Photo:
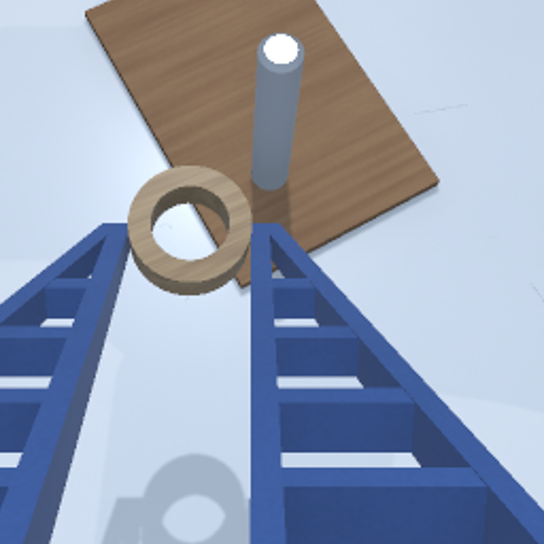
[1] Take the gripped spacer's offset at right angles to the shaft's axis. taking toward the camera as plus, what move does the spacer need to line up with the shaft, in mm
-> -39.8 mm

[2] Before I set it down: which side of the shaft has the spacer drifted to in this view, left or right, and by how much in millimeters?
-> Left, 15.8 millimeters
